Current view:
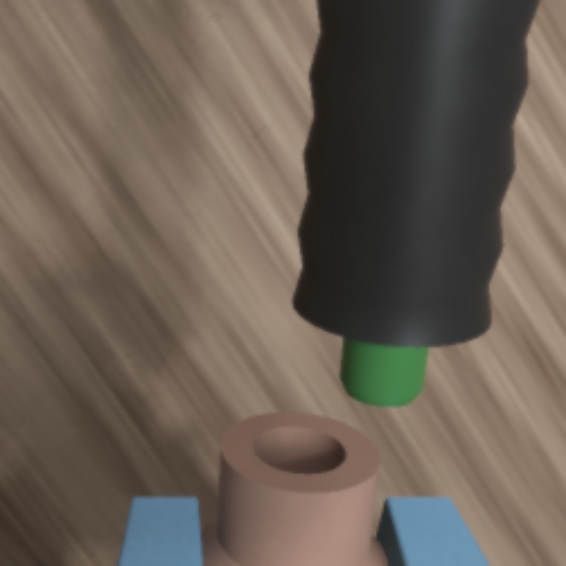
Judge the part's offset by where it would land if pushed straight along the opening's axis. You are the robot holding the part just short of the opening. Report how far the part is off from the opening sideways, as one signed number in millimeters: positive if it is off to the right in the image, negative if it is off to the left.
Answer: +5.4 mm
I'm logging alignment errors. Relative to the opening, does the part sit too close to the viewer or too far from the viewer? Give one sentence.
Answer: It sits too far from the viewer.
